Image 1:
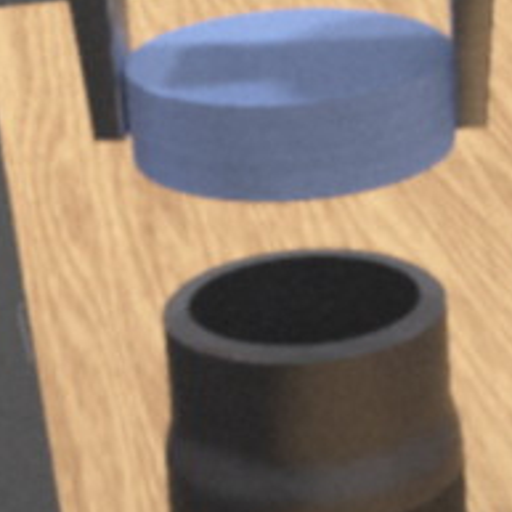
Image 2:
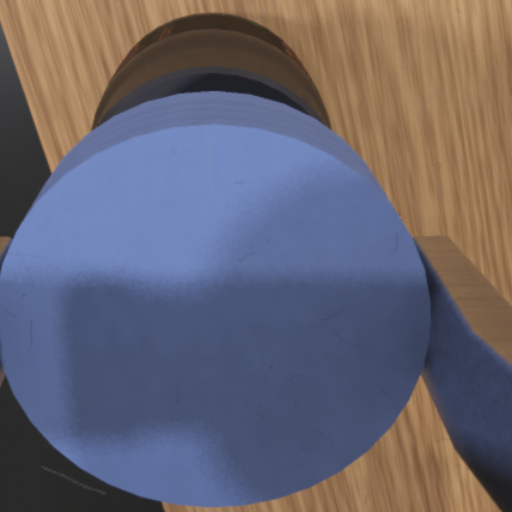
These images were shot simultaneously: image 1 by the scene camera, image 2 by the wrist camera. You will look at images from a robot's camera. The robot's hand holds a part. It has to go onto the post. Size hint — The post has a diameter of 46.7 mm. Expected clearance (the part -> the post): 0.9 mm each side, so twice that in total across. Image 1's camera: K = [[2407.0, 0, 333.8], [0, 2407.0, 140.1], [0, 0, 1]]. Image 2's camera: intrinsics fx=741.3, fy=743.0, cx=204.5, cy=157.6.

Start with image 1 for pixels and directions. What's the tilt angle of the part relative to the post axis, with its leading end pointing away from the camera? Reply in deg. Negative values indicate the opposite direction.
0
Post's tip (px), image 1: [304, 298]
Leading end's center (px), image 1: [294, 146]
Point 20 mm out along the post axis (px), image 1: [296, 183]
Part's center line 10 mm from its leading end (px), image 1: [290, 86]
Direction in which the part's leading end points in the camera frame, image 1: [0.06, 0.94, 0.33]
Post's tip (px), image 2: [211, 201]
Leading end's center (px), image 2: [212, 273]
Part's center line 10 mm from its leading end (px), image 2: [212, 310]
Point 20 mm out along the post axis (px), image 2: [211, 252]
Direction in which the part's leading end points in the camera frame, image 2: [0.01, -0.32, 0.95]
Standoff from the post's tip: 26.4 mm
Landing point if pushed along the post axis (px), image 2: [211, 201]
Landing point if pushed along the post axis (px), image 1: [304, 298]
